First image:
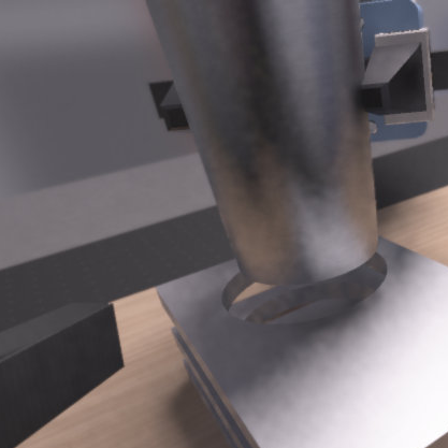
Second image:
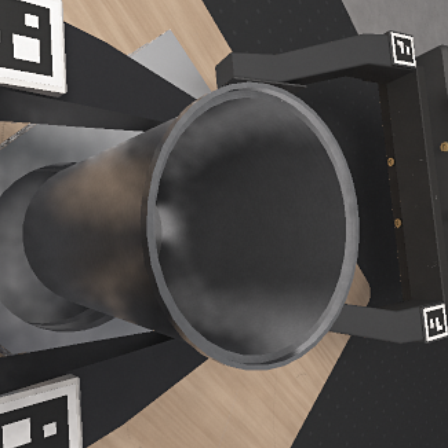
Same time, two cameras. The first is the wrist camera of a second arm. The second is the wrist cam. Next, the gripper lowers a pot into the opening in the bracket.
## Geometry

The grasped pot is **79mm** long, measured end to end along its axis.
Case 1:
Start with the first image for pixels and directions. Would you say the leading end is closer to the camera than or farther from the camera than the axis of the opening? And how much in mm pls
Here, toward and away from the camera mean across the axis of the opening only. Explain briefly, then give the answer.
The first image: leading end at x=309, y=251, opening at x=306, y=277
The second image: leading end at x=100, y=233, opening at x=79, y=246
Let g be the gap along the axis, d the offset away from the first image's camera, and s the offset to the right in the first image
s ≈ 3.0 mm
In the first image it looks 8.1 mm out along the axis: 0.9 g + 0.44 d = 8.1
In the second image it looks 5.9 mm out along the axis: 0.37 g - 0.86 d - 0.35 s = 5.9
Solving: g = 10.7 mm, d = -3.5 mm
Final answer: 3.5 mm closer
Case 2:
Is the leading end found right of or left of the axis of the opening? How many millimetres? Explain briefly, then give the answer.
Leading end at x=309, y=251, opening at x=306, y=277
Gap along the axis ≈ 10.8 mm
Pushed straight in, it lands at x=315, y=280
Its miss has a component of 9.0 px right
Scale that way ≈ 3.04 px/mm
Offset = 9.0 / 3.04 = 3.0 mm
Final answer: 3.0 mm right
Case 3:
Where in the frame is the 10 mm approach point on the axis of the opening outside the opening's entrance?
x=300, y=251
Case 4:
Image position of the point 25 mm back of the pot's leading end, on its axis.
x=294, y=176
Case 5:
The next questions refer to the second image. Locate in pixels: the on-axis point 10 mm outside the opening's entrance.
x=92, y=246
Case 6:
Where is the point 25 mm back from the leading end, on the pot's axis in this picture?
x=139, y=231
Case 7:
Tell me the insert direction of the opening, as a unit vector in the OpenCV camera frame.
[-0.71, 0.04, 0.70]
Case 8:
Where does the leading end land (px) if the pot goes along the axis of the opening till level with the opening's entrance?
x=86, y=234
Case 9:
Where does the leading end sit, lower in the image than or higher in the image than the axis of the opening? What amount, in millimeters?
4.0 mm higher
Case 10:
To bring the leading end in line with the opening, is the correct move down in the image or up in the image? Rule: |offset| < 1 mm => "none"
Down
